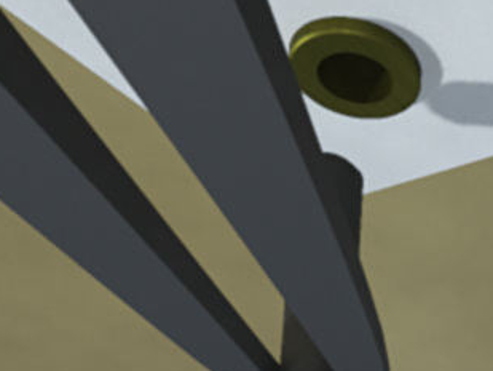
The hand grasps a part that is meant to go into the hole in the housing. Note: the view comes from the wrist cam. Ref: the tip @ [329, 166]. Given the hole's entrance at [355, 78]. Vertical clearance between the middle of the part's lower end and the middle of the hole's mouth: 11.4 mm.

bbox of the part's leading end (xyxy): [305, 151, 354, 180]
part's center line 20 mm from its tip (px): [323, 267]
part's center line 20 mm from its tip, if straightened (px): [323, 267]
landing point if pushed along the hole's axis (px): [333, 110]
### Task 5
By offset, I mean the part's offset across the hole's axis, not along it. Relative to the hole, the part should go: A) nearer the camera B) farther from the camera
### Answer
A
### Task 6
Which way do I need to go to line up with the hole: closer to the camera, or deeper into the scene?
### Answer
Closer to the camera.
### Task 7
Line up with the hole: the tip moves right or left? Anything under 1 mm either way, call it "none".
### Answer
right
